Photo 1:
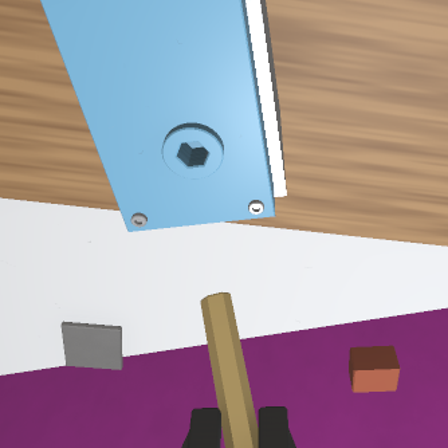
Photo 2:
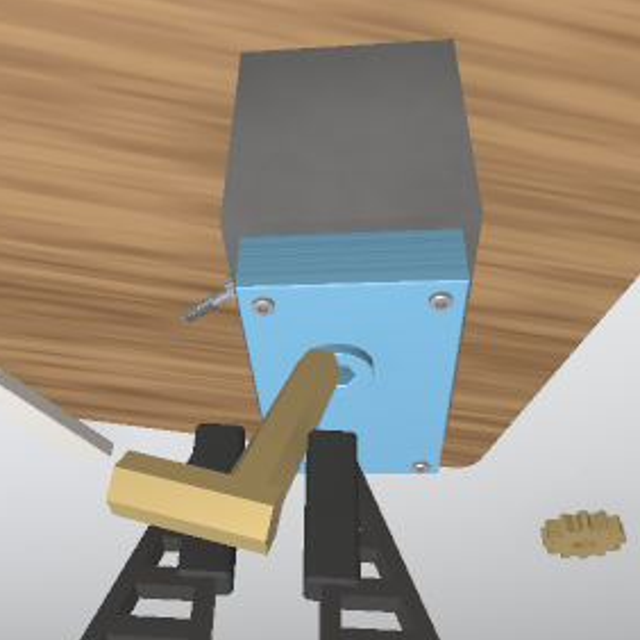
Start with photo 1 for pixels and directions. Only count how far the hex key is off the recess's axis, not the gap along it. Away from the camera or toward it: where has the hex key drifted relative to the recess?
Away from it
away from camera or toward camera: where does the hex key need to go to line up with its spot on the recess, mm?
toward camera, 31.9 mm
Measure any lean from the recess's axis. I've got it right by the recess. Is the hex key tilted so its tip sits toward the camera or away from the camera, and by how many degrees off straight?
Tip toward the camera, 28°
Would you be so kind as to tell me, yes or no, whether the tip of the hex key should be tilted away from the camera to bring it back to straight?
Yes
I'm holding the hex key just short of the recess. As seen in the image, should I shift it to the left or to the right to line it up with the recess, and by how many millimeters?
To the left, 12.8 mm
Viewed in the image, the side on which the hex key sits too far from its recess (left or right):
Right
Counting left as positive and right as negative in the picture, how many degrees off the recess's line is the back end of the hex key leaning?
-19°
